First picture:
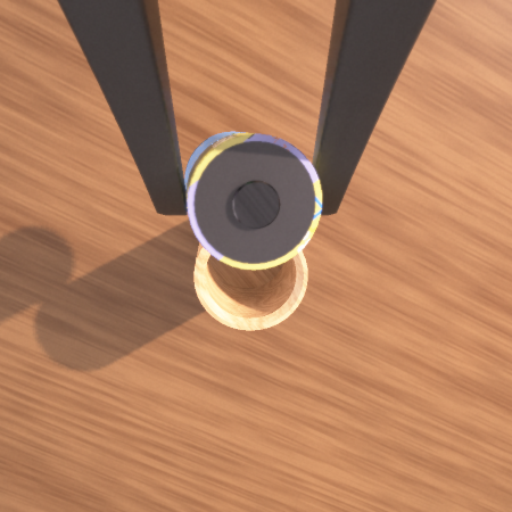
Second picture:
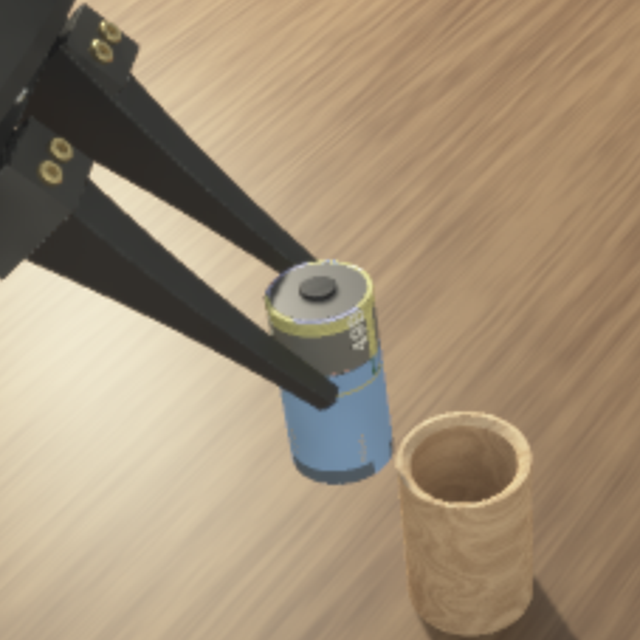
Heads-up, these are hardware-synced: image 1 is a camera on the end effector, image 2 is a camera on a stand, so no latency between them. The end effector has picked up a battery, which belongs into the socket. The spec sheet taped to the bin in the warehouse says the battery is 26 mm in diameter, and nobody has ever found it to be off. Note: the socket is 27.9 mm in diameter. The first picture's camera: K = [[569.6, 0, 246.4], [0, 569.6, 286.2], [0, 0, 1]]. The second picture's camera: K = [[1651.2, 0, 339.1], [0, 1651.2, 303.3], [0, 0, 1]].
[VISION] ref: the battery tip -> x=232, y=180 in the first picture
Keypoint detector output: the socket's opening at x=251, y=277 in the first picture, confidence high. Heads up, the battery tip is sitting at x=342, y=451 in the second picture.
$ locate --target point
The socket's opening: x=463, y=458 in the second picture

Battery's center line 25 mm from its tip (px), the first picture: x=241, y=190
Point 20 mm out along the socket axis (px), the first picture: x=254, y=299
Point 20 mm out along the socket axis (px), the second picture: x=460, y=401
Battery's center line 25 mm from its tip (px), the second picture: x=331, y=373
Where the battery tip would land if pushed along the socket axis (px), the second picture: x=345, y=469
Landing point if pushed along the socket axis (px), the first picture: x=231, y=177

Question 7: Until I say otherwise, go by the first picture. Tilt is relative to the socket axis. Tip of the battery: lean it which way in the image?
Right

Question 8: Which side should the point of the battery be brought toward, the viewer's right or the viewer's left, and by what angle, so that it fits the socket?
The viewer's right, 5°

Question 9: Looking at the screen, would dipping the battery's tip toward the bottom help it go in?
No

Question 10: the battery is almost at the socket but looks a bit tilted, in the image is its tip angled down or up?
its tip is angled down.

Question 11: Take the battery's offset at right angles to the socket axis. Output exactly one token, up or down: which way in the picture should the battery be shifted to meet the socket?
down

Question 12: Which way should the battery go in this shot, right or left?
It should go right.

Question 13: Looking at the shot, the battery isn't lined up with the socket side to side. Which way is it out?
Left

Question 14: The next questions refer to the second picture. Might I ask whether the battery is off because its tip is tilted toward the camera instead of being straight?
Yes

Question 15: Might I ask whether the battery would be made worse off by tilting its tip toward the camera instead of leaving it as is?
Yes
